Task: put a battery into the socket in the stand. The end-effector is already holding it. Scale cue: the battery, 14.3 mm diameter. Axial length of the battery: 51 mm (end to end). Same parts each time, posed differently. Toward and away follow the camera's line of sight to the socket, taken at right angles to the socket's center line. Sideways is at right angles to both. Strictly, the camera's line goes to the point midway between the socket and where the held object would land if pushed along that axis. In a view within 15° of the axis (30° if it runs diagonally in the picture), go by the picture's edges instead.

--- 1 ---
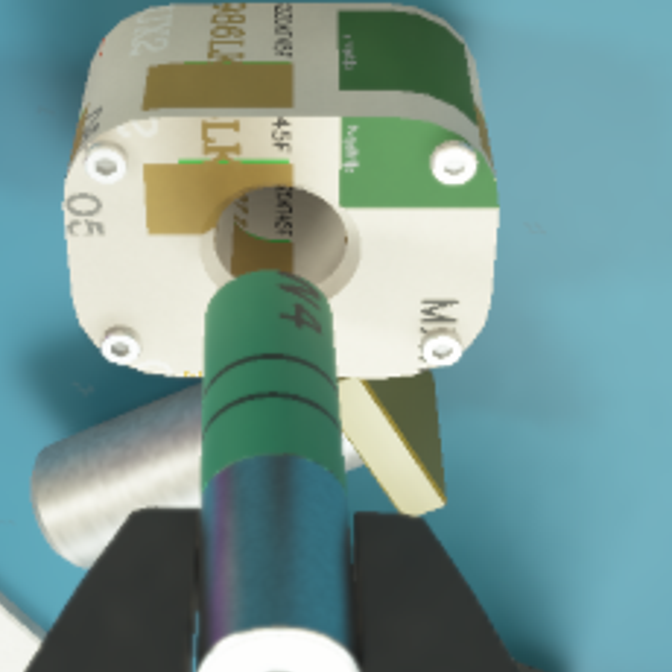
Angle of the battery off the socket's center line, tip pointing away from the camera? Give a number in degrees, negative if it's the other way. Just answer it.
0.2
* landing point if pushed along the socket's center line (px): (270, 261)
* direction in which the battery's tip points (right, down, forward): [0.01, -0.57, 0.82]

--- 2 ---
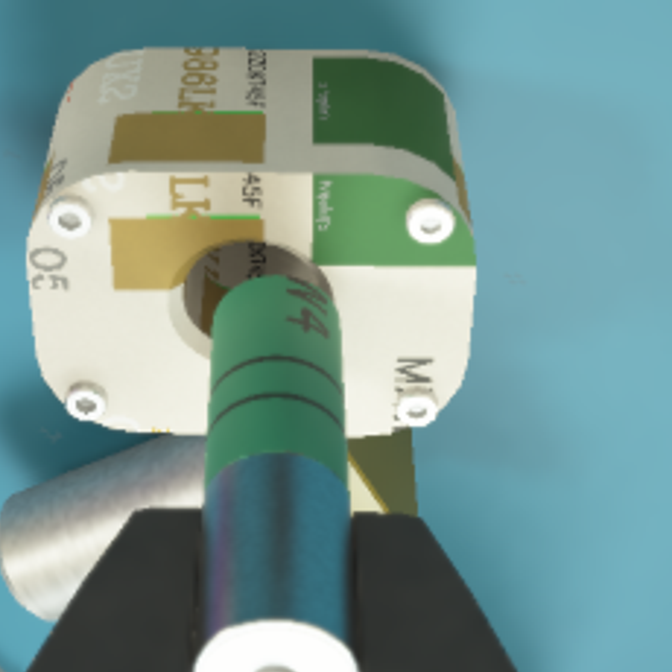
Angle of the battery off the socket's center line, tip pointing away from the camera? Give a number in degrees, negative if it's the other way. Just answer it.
1.9
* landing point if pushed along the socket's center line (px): (276, 313)
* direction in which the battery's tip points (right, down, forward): [0.03, -0.54, 0.84]

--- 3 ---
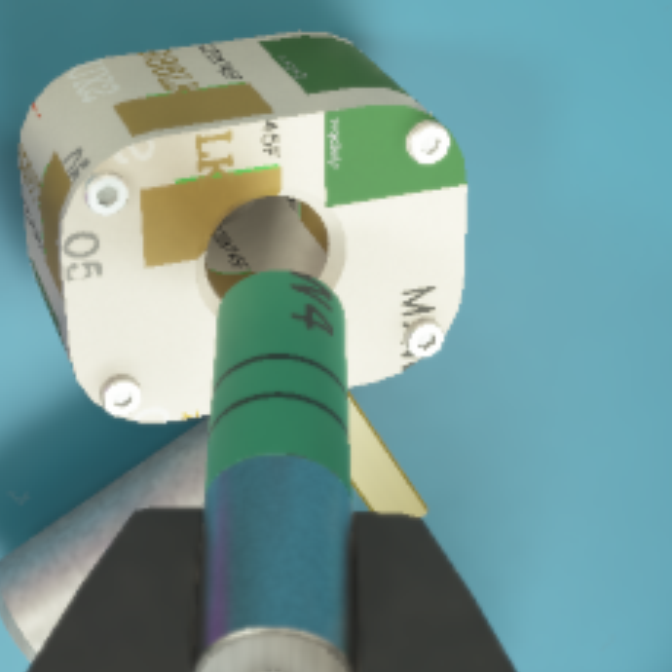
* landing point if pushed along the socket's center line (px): (248, 271)
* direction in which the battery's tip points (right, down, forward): [0.04, -0.57, 0.82]

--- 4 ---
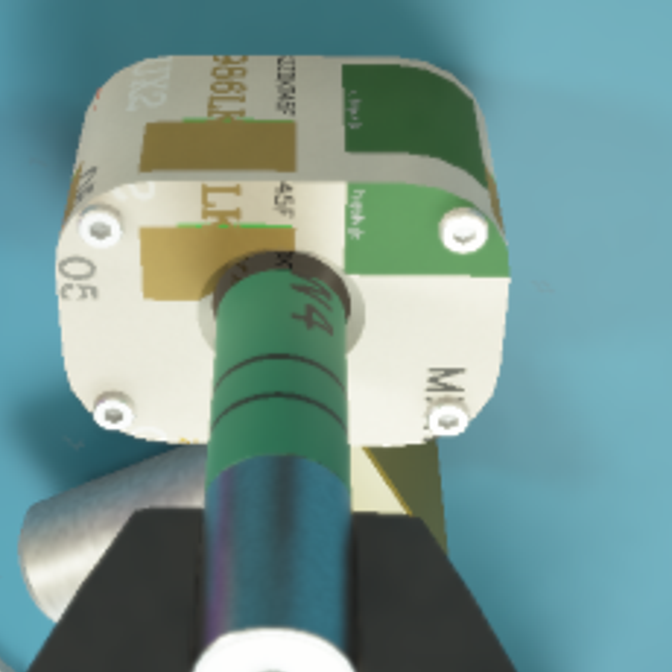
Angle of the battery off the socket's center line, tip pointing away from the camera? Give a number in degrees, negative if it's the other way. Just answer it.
0.0
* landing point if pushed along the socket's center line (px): (281, 315)
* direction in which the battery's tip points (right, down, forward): [0.04, -0.57, 0.82]

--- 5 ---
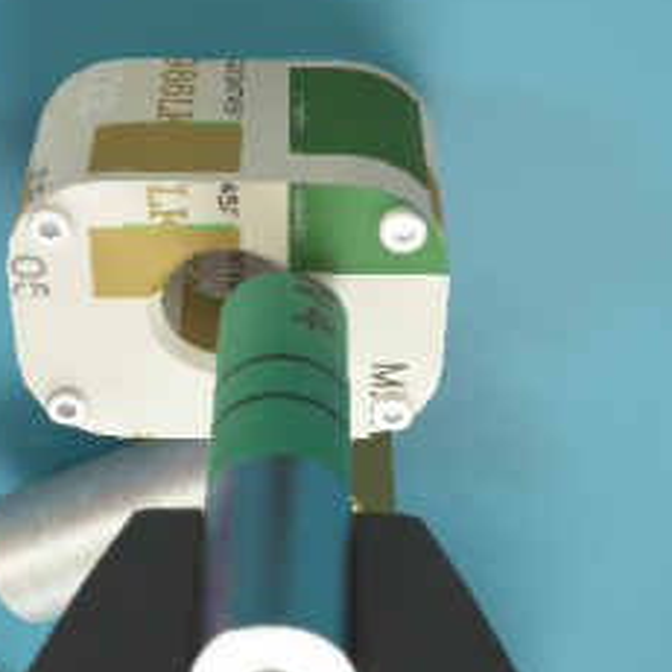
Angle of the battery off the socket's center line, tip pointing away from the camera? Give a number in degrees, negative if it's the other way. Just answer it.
0.5
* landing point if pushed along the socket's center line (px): (284, 297)
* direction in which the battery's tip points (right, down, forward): [0.05, -0.56, 0.83]

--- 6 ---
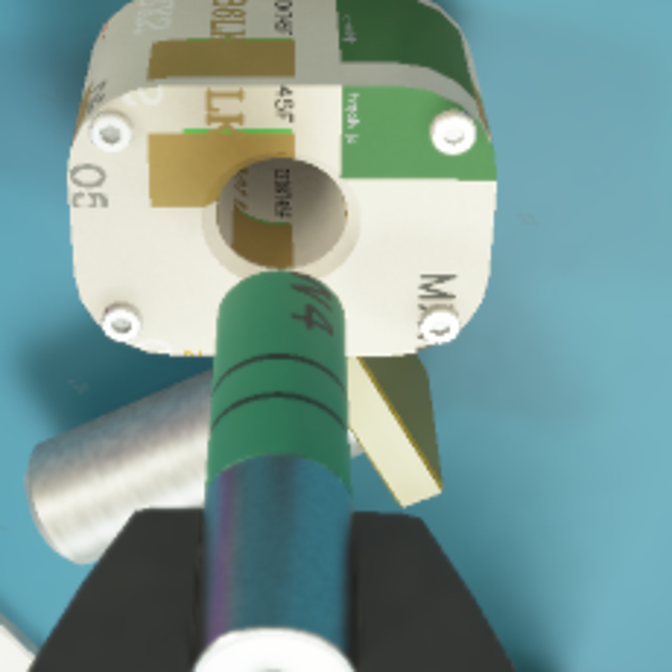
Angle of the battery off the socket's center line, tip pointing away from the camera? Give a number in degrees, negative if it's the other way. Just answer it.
-3.5
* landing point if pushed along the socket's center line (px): (280, 249)
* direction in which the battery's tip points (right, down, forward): [0.04, -0.57, 0.82]
